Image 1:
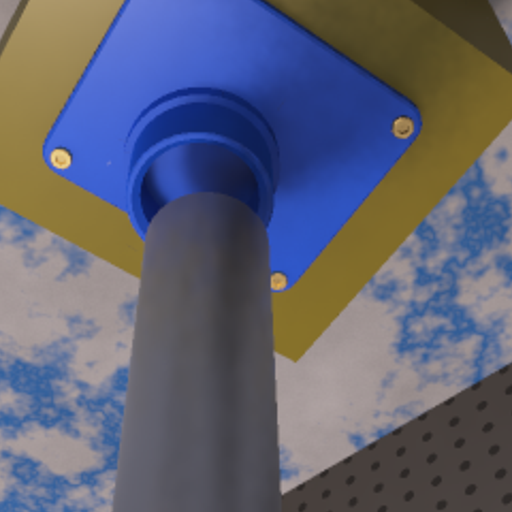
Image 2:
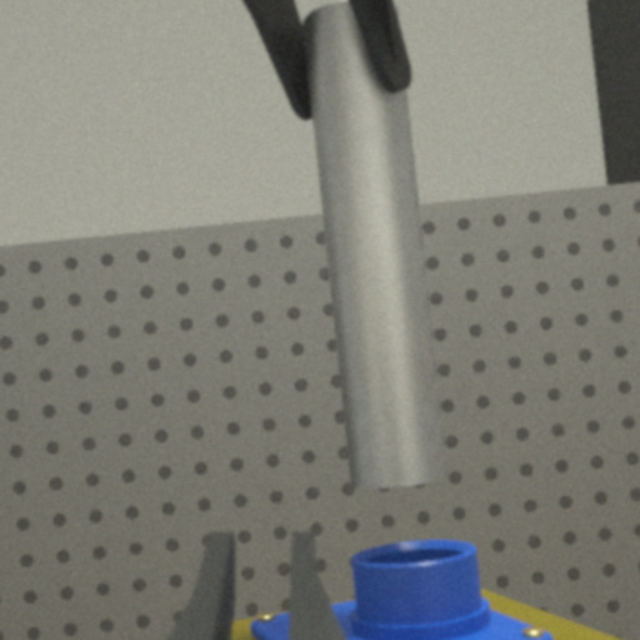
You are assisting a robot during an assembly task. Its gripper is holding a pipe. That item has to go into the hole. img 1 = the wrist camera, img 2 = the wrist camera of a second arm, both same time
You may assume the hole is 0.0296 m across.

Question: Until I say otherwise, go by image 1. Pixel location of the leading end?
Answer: (207, 247)
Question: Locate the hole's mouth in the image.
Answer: (199, 202)
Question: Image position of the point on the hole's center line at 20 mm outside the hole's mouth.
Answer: (197, 246)
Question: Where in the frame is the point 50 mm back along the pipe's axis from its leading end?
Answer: (201, 385)
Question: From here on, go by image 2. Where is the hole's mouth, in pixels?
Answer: (413, 551)
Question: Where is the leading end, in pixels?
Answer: (399, 480)
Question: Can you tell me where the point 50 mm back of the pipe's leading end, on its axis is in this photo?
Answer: (381, 311)
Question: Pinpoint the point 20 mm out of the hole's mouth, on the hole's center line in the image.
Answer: (406, 483)
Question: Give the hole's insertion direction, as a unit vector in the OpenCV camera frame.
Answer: [0.10, 0.99, -0.02]
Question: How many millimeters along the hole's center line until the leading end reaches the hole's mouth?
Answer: 21 mm
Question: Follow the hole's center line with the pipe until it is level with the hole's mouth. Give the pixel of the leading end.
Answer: (406, 551)
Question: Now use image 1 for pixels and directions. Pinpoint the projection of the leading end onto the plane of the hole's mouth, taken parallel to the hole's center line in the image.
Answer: (208, 202)
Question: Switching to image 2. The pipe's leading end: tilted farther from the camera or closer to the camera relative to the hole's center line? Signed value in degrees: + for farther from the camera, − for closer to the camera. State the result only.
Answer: 0
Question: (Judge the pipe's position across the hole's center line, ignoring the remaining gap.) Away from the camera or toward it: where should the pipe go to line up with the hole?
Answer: Toward it
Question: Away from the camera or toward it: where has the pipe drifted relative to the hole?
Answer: Away from it
